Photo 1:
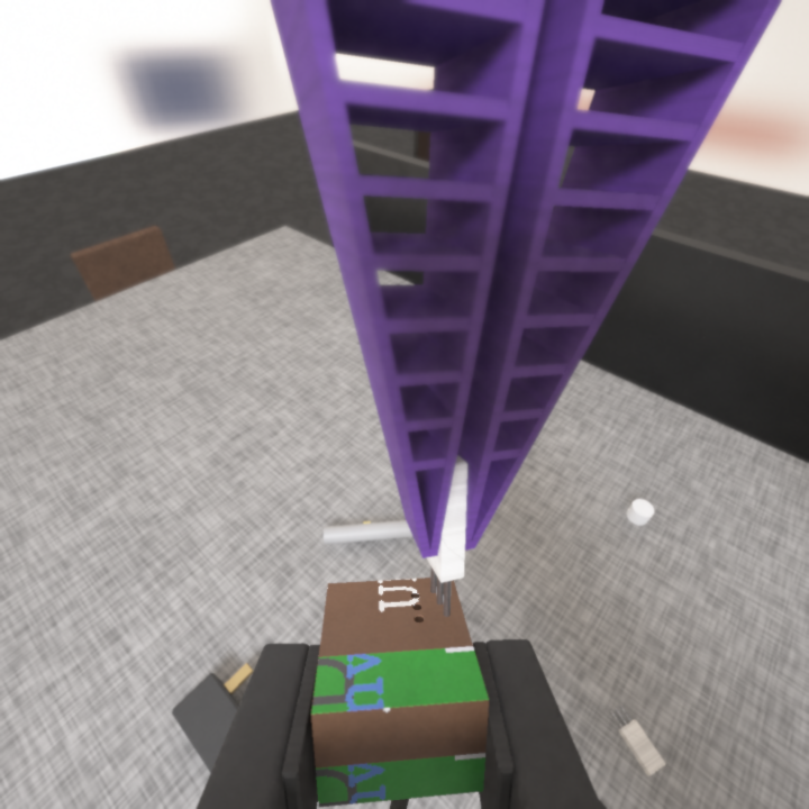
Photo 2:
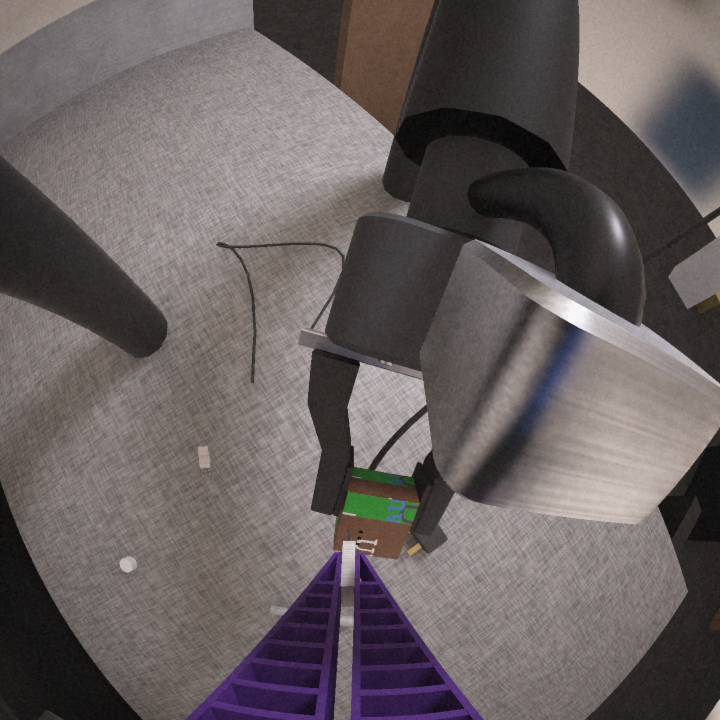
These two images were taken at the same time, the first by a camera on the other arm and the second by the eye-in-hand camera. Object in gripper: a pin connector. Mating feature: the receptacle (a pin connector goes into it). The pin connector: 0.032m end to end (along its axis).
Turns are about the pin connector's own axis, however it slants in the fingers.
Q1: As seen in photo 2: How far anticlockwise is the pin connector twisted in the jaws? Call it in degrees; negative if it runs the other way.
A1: 0
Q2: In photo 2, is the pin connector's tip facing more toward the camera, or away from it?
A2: Away
